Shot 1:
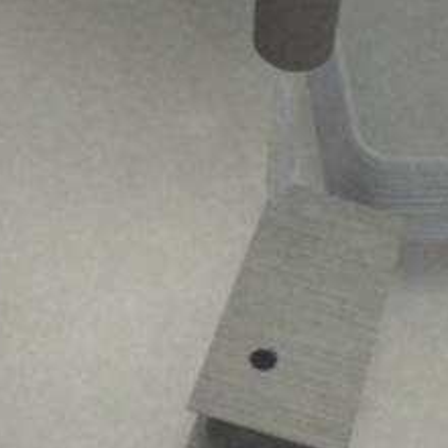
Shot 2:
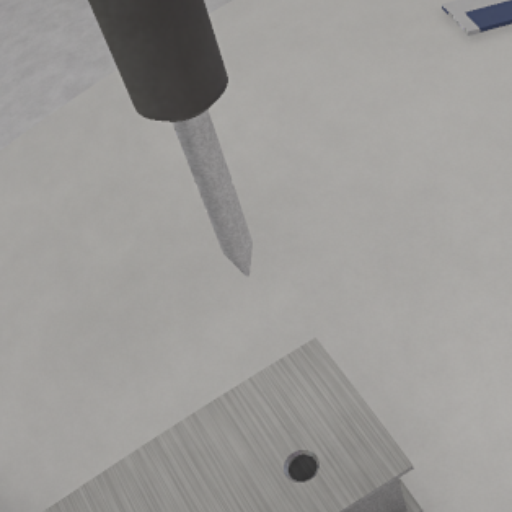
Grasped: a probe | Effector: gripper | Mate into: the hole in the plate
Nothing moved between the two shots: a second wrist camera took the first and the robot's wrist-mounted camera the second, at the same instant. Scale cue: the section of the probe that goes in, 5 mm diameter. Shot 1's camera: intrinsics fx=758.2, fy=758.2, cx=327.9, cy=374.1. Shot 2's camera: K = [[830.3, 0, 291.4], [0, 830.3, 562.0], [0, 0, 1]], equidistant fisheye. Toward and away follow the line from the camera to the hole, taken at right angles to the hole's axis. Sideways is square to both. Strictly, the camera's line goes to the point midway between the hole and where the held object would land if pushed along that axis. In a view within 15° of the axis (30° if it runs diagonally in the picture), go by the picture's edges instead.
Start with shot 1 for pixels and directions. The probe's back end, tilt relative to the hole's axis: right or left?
Left
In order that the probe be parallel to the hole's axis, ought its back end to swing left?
No
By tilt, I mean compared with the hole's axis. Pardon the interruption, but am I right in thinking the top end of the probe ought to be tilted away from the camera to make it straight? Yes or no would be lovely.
Yes
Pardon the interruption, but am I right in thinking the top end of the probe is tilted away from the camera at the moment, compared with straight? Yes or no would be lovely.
No
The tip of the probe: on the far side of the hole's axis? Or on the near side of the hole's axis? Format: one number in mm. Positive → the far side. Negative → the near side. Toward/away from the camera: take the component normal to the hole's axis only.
-5.5
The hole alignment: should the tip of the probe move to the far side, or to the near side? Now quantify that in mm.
5.5 mm to the far side
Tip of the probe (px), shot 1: [275, 207]
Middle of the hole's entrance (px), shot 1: [262, 357]
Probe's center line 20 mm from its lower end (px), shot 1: [283, 133]
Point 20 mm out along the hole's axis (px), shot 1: [270, 319]
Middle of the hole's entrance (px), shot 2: [301, 466]
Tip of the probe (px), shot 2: [247, 275]
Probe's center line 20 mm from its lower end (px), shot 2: [216, 189]
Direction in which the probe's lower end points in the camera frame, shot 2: [0.18, 0.33, 0.93]
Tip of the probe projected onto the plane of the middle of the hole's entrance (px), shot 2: [328, 460]
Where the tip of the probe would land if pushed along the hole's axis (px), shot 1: [248, 372]
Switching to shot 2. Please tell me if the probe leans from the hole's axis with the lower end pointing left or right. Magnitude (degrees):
3 degrees left
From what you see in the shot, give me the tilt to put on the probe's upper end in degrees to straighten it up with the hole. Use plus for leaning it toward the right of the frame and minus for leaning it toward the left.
-3°
